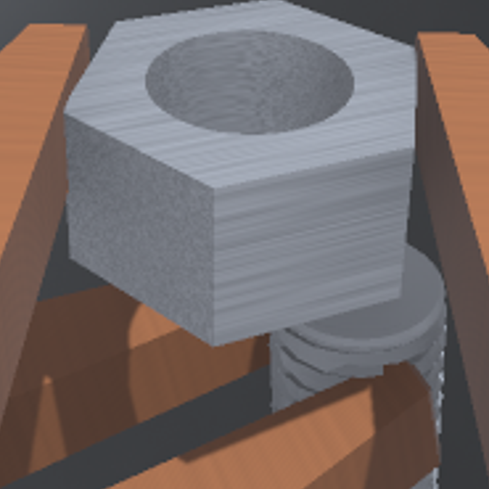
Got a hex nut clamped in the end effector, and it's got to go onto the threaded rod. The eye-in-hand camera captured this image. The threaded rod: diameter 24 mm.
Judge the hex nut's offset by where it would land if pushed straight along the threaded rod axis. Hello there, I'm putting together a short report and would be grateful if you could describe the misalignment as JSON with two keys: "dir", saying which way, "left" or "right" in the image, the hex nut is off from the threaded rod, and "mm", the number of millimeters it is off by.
{"dir": "left", "mm": 14.0}
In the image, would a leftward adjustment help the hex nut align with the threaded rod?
No
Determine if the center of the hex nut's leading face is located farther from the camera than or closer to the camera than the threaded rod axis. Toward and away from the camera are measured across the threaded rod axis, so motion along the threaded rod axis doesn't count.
Closer
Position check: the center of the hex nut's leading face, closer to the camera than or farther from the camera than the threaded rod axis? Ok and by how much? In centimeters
Closer, 0.41 cm
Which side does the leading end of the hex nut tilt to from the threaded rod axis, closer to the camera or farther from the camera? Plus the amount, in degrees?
Farther, 1°
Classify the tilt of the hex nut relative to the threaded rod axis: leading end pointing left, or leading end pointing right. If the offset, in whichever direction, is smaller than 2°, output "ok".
Left
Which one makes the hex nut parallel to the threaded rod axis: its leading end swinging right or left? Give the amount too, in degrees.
Right, 3°
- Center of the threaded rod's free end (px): (356, 281)
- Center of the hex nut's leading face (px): (247, 220)
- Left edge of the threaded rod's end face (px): (275, 281)
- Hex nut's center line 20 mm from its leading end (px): (249, 80)
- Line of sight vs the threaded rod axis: 51°
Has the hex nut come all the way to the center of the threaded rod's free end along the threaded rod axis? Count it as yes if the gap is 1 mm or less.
No
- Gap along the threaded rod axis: 1.27 cm
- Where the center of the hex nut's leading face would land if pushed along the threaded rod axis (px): (250, 302)
